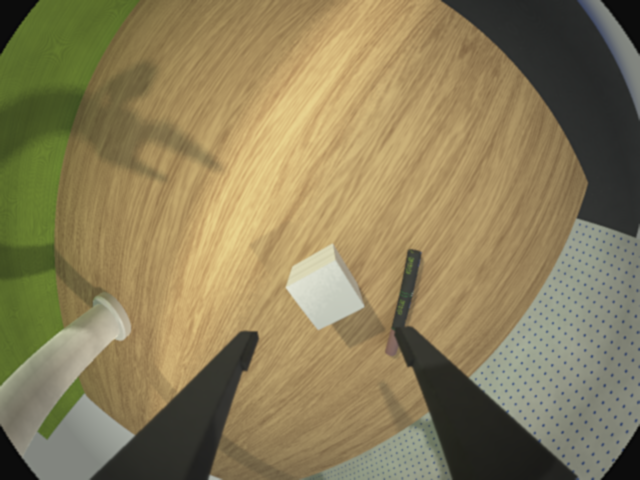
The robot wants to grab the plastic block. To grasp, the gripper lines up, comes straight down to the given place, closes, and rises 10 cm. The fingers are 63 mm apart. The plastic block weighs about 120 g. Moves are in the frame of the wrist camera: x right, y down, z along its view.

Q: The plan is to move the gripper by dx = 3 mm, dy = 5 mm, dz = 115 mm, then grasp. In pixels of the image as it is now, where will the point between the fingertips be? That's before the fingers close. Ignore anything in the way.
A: [326, 290]

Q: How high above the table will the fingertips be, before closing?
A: 36 mm

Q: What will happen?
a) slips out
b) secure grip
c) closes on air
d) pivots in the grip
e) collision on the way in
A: b

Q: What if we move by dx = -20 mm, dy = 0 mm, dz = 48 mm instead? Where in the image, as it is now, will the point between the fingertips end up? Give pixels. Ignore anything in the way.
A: [294, 305]

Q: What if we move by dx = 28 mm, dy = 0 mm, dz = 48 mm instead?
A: [367, 305]

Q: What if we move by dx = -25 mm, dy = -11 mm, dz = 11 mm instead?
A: [275, 304]

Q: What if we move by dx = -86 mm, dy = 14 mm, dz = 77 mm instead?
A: [220, 307]

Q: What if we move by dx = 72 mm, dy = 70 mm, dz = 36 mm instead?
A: [420, 391]

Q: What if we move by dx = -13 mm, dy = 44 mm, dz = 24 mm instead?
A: [303, 382]

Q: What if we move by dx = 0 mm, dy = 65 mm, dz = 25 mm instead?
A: [324, 405]

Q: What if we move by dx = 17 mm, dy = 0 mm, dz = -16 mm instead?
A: [371, 350]
